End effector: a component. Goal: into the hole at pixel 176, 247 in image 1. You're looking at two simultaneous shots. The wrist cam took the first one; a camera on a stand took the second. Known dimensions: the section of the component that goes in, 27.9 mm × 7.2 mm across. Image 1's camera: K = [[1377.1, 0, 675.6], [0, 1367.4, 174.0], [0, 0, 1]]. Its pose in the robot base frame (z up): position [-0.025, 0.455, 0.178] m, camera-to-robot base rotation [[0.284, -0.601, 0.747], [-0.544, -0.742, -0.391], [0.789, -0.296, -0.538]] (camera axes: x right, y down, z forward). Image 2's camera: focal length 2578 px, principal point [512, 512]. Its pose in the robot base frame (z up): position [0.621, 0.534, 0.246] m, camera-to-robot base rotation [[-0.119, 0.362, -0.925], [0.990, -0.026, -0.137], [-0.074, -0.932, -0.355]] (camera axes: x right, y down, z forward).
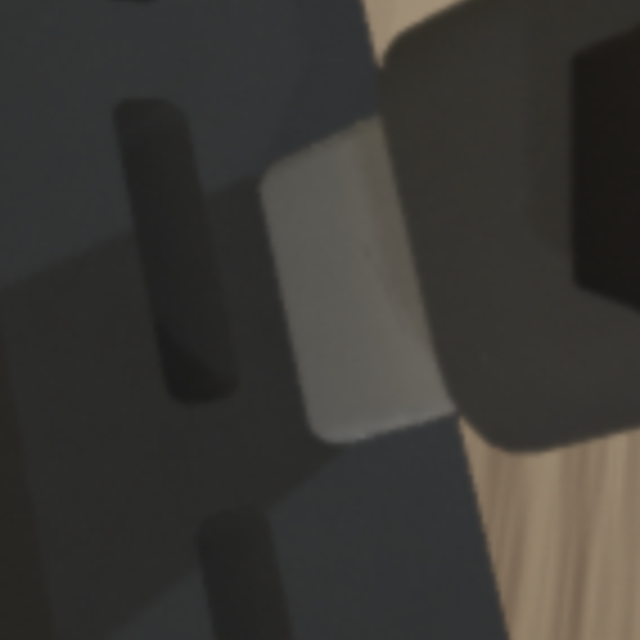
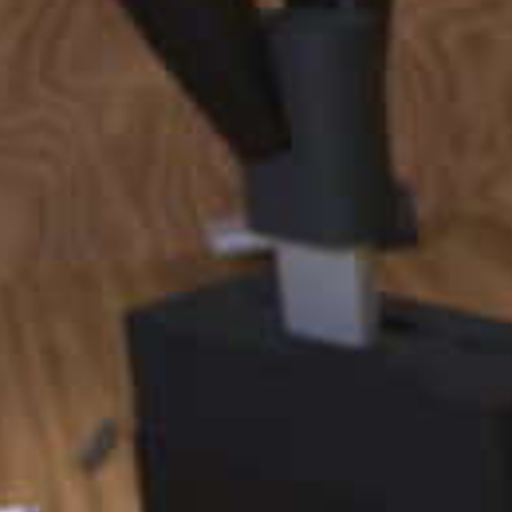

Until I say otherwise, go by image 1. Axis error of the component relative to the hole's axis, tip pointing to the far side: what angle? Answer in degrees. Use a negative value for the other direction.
0
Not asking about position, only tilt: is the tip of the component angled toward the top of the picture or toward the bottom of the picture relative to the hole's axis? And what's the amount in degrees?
0 degrees
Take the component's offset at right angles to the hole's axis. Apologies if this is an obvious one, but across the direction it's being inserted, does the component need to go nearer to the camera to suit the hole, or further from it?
nearer
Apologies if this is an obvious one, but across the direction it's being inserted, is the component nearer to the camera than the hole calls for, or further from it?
further
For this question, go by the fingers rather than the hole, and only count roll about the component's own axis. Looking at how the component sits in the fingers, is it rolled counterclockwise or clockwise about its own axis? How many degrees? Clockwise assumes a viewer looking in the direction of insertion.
0 degrees
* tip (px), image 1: [312, 302]
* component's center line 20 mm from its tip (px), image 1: [457, 247]
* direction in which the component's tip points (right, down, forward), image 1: [-0.79, 0.30, 0.54]
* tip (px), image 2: [333, 335]
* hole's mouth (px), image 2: [395, 325]
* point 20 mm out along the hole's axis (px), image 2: [387, 242]
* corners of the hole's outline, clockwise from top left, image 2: [343, 320], [367, 311], [449, 330], [424, 339]
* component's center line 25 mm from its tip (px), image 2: [322, 230]
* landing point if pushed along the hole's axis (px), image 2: [333, 336]
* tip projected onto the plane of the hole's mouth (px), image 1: [311, 302]
